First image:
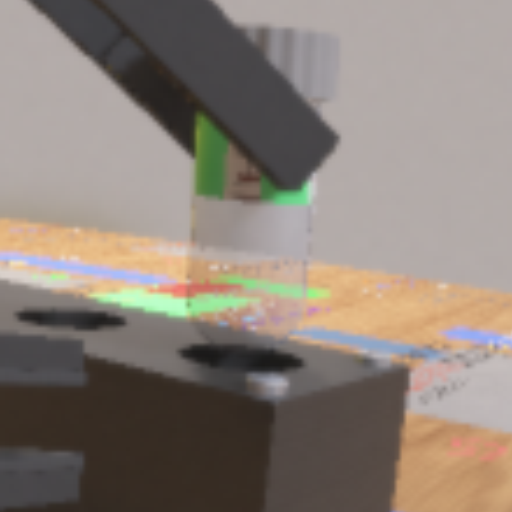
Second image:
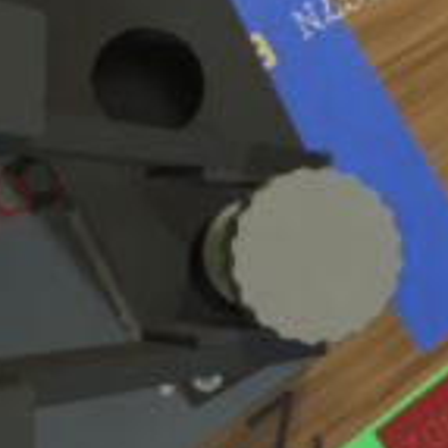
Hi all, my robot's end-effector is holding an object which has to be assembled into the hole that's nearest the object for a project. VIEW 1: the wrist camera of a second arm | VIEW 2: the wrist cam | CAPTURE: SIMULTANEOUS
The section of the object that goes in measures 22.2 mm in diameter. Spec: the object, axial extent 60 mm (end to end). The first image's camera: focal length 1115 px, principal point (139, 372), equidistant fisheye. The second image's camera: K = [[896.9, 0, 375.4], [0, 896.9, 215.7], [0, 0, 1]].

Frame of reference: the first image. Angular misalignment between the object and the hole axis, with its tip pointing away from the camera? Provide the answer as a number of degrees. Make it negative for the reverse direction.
1.3
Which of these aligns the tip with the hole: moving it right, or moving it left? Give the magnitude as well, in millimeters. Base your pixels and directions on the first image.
right, 0.1 mm
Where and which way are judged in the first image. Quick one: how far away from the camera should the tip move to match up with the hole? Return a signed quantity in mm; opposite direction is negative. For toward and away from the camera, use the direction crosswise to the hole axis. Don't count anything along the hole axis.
-2.6
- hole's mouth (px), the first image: (241, 357)
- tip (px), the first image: (241, 353)
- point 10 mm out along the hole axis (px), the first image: (246, 304)
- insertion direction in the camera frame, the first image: [-0.07, 0.97, 0.22]
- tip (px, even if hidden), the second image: (247, 251)
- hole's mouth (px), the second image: (242, 262)
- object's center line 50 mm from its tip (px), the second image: (304, 254)
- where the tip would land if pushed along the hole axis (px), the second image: (247, 251)
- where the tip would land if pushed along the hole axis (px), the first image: (241, 354)
